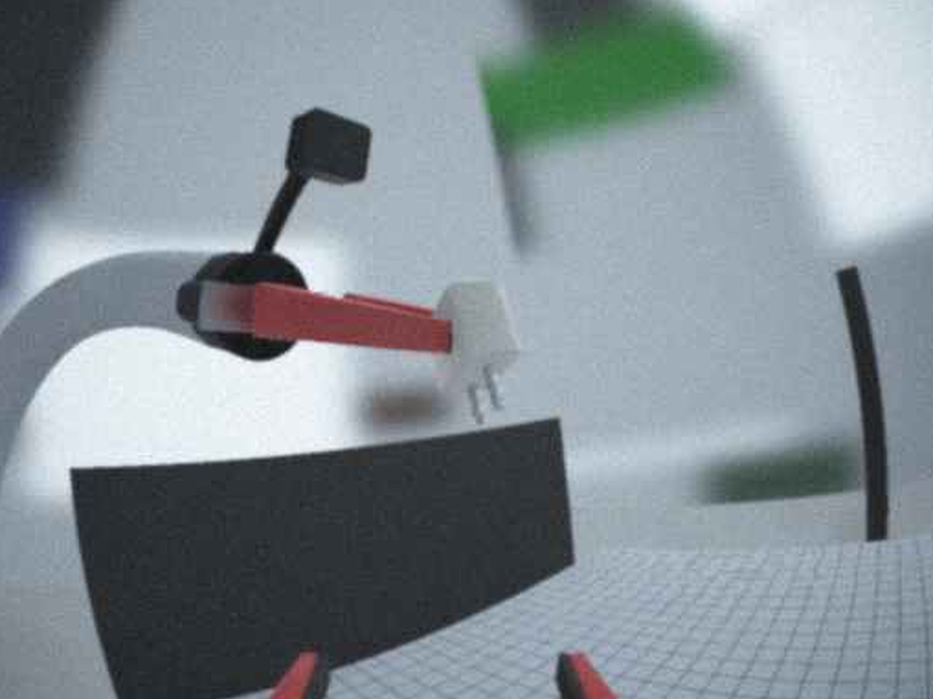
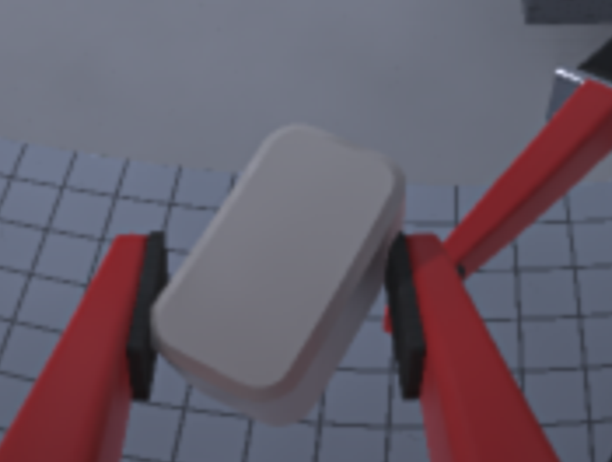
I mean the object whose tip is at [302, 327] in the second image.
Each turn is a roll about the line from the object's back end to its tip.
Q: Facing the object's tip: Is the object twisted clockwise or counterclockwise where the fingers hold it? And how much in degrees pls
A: Counterclockwise, 28.9°
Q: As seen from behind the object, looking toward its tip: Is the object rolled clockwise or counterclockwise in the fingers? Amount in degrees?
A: Clockwise, 28.9°
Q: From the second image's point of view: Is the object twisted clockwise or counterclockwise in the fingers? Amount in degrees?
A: Clockwise, 28.9°
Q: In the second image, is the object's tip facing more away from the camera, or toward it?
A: Away
